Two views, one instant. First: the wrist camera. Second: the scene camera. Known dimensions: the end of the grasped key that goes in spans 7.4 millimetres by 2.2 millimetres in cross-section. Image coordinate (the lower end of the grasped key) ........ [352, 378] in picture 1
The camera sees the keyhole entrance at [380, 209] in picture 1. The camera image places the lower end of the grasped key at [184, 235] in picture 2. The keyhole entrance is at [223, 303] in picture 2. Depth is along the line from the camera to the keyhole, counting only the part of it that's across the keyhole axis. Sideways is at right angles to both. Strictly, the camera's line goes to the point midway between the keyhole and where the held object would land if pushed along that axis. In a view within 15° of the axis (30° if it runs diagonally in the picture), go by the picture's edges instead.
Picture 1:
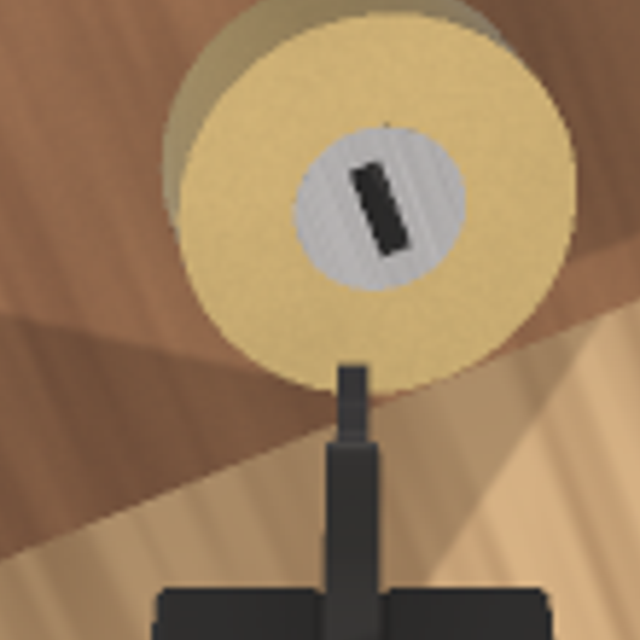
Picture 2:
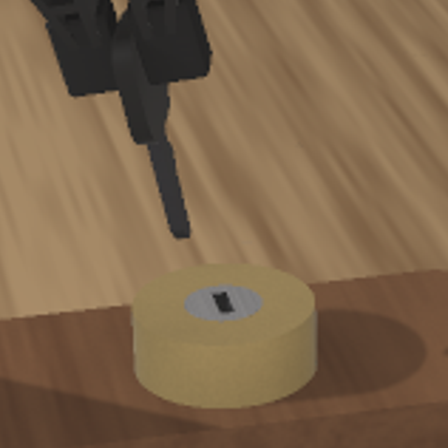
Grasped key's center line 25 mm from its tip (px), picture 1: [352, 582]
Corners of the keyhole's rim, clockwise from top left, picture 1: [348, 171], [379, 158], [412, 245], [381, 258]
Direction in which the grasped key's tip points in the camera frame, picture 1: [0.00, -0.41, 0.91]
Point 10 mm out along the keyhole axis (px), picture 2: [221, 248]
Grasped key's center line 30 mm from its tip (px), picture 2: [140, 74]
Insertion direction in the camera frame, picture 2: [0.05, 0.96, 0.29]
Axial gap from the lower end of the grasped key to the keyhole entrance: 15.4 mm
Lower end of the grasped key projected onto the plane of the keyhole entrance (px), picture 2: [187, 320]
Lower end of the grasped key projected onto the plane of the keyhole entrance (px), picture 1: [316, 295]
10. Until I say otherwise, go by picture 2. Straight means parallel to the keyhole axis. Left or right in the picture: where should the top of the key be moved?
Right
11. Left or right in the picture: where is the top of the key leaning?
Left
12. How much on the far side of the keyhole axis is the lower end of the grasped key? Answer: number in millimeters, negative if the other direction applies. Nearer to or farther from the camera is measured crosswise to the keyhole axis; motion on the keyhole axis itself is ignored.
-5.8
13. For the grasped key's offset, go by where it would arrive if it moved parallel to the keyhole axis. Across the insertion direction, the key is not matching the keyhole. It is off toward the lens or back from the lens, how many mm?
Toward the lens, 5.8 mm.
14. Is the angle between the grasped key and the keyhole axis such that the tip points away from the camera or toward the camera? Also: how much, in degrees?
Away, 3 deg
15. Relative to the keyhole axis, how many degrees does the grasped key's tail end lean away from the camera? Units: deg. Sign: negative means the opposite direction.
-3
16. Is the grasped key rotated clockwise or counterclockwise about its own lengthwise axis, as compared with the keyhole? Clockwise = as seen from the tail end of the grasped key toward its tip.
Clockwise
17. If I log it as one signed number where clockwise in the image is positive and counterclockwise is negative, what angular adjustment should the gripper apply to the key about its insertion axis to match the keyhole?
-19°
